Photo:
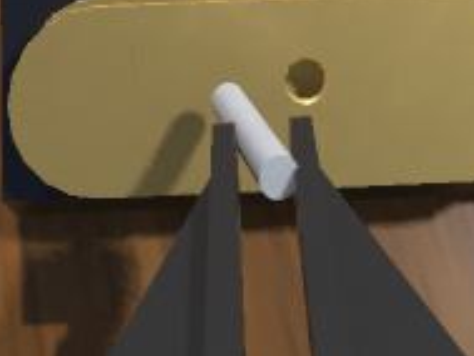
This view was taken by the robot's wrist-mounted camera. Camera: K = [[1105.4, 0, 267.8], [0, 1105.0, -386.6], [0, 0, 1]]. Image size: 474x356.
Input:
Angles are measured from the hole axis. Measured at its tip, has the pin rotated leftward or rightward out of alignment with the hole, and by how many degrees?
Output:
Leftward, 12°

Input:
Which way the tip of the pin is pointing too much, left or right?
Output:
It points too much to the left.

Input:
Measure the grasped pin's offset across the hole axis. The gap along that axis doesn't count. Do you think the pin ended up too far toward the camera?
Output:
Yes

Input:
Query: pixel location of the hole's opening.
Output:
(305, 80)

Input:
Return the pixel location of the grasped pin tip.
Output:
(227, 100)

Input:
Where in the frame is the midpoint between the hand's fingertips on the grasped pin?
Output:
(263, 139)

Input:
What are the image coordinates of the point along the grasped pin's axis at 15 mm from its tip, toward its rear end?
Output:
(251, 135)

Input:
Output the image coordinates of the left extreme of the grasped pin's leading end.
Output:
(210, 103)

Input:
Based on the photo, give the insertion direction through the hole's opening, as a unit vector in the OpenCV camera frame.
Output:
[-0.03, 0.14, 0.99]

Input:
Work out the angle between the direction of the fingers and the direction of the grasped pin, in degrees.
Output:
21

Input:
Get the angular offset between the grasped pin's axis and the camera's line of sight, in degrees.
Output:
19

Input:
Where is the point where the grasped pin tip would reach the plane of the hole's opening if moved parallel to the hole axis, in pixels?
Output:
(228, 80)
